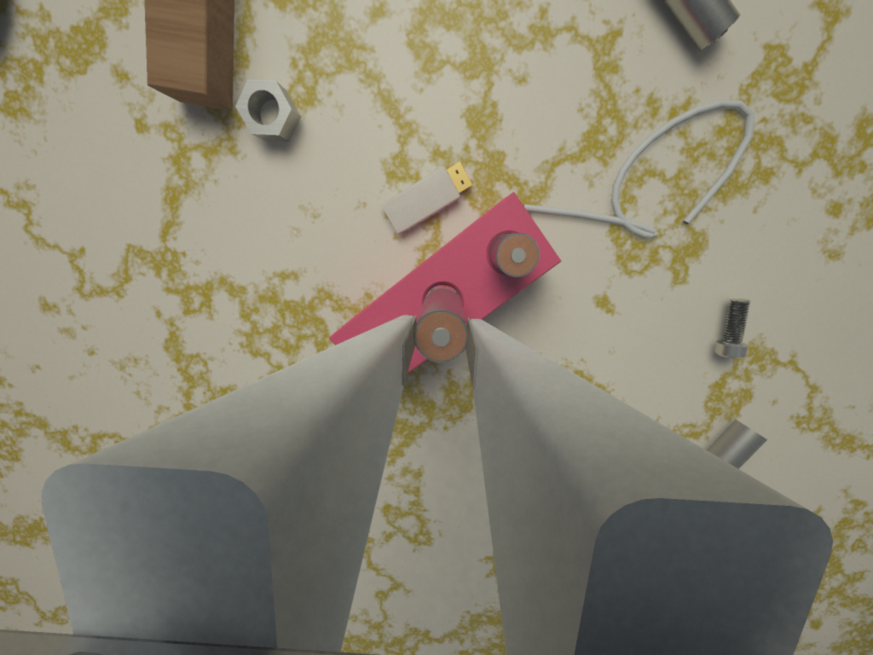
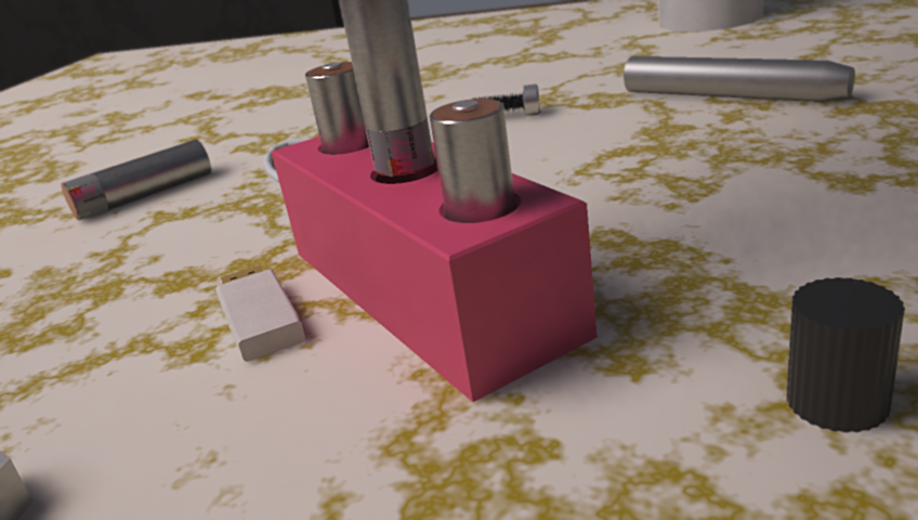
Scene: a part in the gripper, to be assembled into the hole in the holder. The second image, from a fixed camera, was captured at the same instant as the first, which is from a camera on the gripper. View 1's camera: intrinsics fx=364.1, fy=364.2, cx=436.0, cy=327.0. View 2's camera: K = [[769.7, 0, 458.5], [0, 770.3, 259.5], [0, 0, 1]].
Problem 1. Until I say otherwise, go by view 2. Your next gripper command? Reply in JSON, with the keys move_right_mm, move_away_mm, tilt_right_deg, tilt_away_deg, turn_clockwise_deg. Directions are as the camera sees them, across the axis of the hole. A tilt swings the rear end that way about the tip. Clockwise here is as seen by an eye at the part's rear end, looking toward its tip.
{"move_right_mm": 0.0, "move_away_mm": 0.0, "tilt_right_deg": 0, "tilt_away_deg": 0, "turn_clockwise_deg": 0}
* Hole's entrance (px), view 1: [442, 302]
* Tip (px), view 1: [442, 302]
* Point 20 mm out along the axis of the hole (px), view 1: [442, 309]
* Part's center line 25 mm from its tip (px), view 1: [442, 312]
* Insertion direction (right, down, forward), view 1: [0.03, -0.24, 0.97]
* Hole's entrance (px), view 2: [405, 169]
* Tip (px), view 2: [404, 165]
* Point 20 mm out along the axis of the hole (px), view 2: [393, 104]
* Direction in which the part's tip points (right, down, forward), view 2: [0.14, 0.88, 0.45]
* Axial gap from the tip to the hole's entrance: 1 mm
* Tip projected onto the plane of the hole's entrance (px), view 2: [405, 169]
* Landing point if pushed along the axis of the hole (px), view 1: [442, 302]
